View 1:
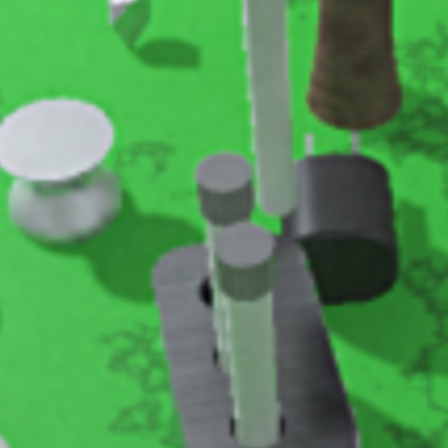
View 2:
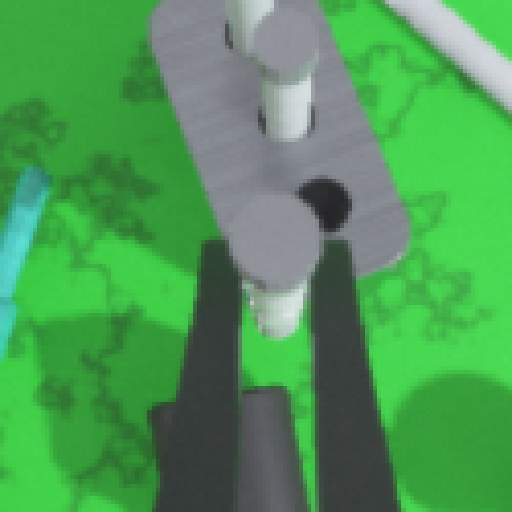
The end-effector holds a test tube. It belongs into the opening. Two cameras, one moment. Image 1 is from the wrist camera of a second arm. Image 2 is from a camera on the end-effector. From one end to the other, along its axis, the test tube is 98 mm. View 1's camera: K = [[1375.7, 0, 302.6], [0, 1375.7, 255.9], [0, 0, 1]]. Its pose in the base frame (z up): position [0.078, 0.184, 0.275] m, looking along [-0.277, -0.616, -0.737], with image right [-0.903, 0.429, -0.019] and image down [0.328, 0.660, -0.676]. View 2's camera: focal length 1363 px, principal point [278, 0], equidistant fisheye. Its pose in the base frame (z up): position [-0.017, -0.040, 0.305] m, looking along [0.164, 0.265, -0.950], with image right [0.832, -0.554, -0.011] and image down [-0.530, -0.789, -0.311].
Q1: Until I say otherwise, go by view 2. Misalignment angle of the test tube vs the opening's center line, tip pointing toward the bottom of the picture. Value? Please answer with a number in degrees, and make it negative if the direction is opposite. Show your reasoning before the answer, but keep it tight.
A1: Tip at [276, 316]
50 mm back along its center line: [276, 285]
If it were straight, that would be at [271, 289]
The difference has a component of 3.7 px toward the top of the picture
At about 6.57 px/mm, that's 3.7 / 6.57 = 0.6 mm
Its upper end leans asin(0.6 / 50) = 1° that way, so its tip points toward the bottom of the picture
=> 1
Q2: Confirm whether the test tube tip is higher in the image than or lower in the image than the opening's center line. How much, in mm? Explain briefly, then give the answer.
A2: Tip at [276, 316], opening at [322, 205]
Gap along the axis ≈ 6.2 mm
Pushed straight in, it lands at [276, 319]
Its miss has a component of 113.4 px toward the bottom of the picture
Scale that way ≈ 5.13 px/mm
Offset = 113.4 / 5.13 = 22.1 mm
=> lower, 22.1 mm
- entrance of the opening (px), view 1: [223, 290]
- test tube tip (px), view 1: [277, 204]
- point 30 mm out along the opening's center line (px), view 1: [214, 195]
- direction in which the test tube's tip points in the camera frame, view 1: [0.03, 0.67, 0.74]
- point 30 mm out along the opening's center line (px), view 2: [326, 177]
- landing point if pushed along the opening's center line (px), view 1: [278, 223]
